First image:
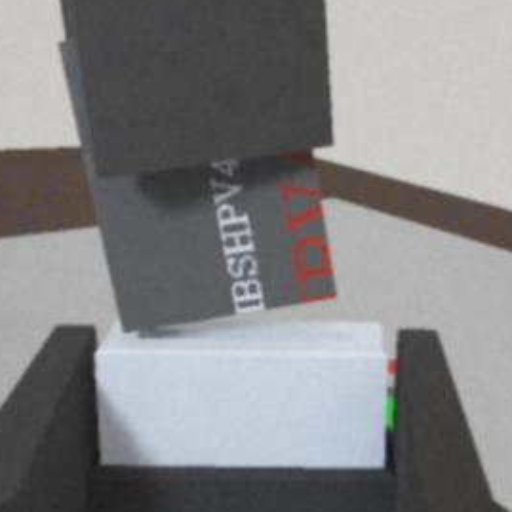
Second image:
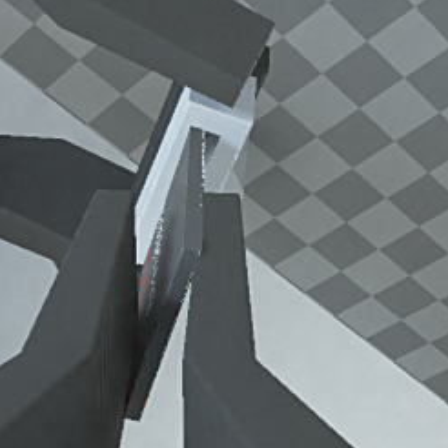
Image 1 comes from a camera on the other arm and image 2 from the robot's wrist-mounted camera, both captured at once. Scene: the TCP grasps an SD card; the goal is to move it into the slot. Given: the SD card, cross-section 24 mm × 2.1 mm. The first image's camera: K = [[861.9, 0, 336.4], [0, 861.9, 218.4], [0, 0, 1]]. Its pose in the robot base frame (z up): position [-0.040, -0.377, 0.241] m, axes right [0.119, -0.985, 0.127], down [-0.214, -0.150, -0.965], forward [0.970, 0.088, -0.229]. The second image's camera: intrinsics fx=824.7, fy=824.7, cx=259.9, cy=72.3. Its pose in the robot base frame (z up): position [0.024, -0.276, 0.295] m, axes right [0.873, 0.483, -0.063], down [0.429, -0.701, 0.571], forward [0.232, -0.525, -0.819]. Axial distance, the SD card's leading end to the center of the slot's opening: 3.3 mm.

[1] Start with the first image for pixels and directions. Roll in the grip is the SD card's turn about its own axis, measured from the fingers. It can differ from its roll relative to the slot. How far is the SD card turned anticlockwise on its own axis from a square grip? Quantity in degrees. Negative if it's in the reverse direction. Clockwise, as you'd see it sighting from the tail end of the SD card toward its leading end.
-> -17
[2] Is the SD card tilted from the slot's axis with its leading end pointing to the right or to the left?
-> right
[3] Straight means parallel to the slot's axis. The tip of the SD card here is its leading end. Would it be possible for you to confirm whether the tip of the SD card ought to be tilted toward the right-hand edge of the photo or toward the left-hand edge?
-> It ought to be tilted toward the left-hand edge.
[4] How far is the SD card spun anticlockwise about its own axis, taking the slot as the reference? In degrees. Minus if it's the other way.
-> 3
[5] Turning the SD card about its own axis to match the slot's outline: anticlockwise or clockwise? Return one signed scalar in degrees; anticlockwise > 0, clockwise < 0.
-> -3
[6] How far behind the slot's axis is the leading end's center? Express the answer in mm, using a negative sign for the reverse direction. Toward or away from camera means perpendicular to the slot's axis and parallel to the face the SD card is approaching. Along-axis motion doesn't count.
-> -1.6
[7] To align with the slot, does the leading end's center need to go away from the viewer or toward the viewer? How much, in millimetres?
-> 1.6 mm away
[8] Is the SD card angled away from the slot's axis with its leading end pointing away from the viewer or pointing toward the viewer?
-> toward
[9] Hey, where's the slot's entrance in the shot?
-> [245, 335]
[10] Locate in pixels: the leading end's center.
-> [231, 313]
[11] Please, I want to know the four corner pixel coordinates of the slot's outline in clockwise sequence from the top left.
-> [140, 329], [353, 331], [353, 341], [135, 338]
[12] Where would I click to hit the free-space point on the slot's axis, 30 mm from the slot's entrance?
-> [243, 70]
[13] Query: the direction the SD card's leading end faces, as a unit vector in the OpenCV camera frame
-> [0.16, 0.96, 0.22]
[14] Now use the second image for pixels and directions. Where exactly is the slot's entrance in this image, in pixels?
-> [184, 195]
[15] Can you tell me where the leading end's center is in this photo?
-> [173, 198]
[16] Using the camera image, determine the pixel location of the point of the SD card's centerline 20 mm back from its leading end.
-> [166, 276]
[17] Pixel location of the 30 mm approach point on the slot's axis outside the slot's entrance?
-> [156, 348]
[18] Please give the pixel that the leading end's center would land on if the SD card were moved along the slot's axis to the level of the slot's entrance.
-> [175, 184]
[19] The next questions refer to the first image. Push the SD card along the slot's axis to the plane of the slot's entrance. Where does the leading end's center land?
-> [231, 340]
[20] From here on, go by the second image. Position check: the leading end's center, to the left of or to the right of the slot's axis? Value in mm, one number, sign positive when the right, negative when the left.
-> -1.5
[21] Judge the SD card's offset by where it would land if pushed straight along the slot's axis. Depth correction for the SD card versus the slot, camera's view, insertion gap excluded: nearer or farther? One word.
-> farther
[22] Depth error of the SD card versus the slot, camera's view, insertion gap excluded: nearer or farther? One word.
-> nearer
